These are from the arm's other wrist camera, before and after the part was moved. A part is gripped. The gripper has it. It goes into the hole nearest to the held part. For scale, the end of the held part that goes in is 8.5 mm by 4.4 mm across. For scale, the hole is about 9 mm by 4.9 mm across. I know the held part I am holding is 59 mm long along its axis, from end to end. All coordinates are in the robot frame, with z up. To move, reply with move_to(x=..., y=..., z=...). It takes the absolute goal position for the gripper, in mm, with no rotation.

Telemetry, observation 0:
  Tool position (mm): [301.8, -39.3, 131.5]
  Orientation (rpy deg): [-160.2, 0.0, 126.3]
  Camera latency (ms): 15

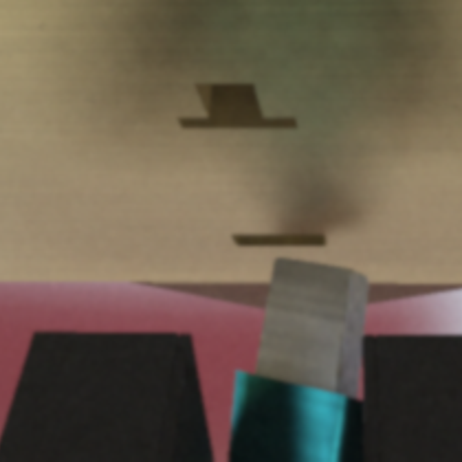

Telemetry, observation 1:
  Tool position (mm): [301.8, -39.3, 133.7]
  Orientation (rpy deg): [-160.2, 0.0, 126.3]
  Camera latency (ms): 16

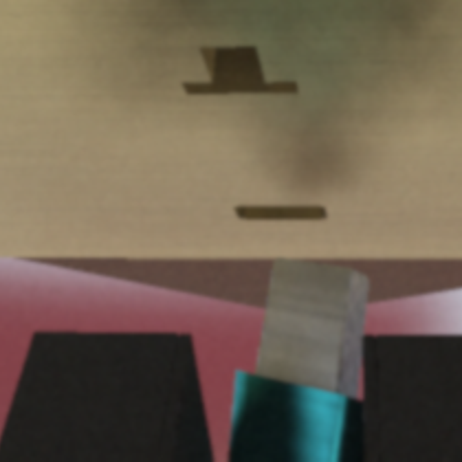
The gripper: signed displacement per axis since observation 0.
[0.0, 0.0, 2.2]
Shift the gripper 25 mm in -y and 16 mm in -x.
move_to(x=285.8, y=-64.3, z=133.7)
